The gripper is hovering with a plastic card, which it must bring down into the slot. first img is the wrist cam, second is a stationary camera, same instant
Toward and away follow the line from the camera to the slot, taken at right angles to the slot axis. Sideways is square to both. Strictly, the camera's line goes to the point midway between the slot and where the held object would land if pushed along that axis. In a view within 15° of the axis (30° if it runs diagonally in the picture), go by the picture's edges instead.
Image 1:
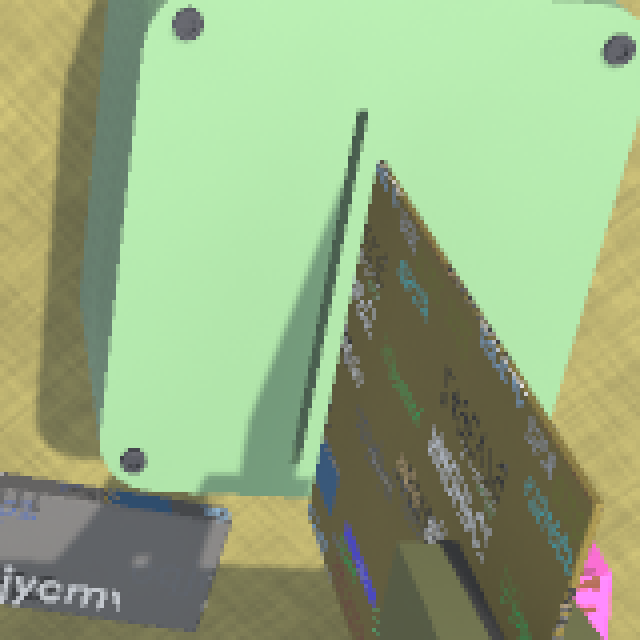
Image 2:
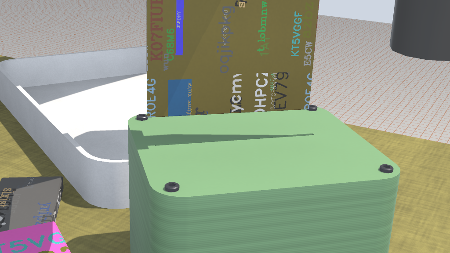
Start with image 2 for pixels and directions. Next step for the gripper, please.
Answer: Shift the plastic card 2.5 mm to the right and 1.8 mm further from the camera. Then slide it straight in.
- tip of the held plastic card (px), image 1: x=342, y=348
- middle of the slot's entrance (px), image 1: x=327, y=299
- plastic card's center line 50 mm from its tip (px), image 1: x=431, y=542
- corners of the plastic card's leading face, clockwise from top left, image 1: x=375, y=169, x=382, y=169, x=314, y=504, x=308, y=504
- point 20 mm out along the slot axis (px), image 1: x=354, y=362
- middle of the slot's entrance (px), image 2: x=236, y=139
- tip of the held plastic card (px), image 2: x=230, y=113
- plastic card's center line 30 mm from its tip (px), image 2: x=235, y=20
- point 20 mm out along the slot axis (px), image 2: x=239, y=81
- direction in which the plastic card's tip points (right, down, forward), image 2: [-0.04, 0.93, 0.36]
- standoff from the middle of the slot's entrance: 9.7 mm
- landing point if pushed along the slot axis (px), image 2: x=229, y=141
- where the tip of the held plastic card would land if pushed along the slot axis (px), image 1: x=330, y=317
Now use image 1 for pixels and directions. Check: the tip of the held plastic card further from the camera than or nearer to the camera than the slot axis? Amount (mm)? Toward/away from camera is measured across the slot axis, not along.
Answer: further, 3.0 mm
